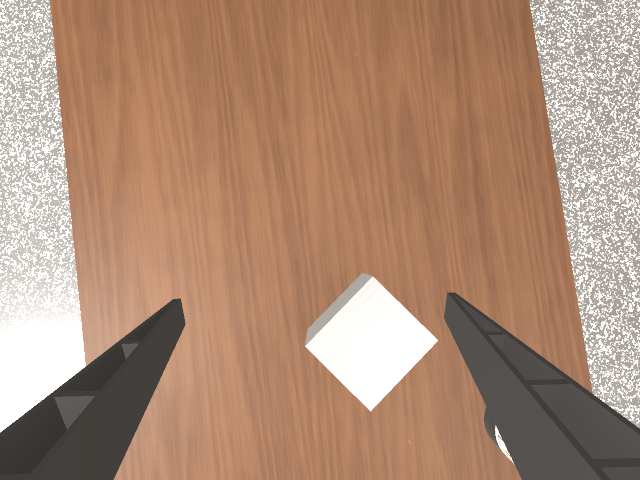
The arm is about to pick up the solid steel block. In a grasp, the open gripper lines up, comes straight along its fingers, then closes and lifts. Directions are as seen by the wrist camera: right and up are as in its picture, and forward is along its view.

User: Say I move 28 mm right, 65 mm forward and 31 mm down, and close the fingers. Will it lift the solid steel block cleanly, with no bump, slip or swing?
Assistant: Yes.
